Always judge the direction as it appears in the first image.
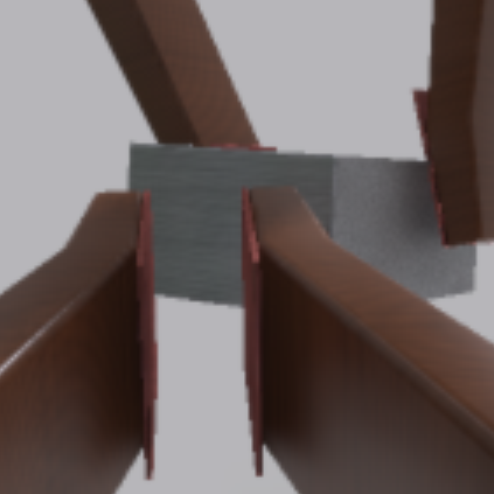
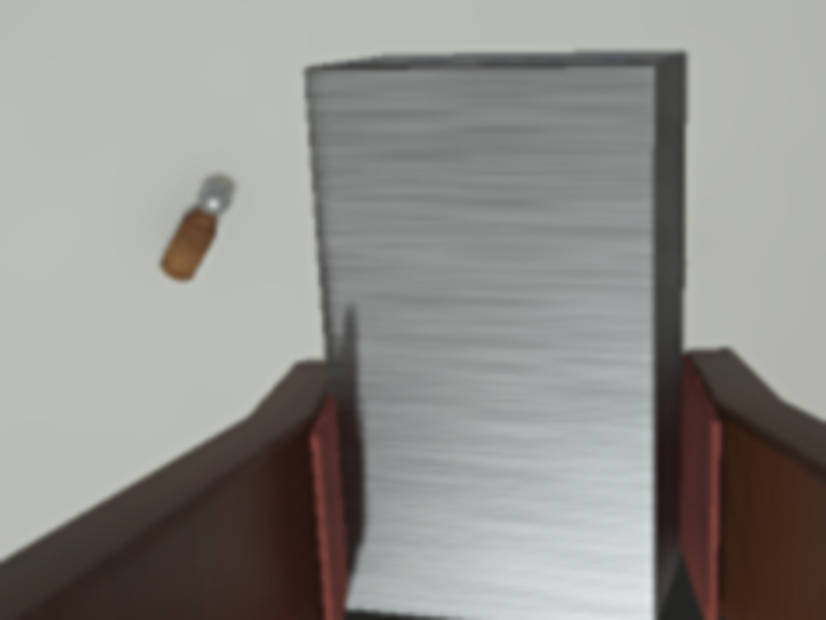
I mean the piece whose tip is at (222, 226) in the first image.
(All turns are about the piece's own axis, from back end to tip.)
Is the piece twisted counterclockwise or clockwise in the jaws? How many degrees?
Clockwise, 16 degrees
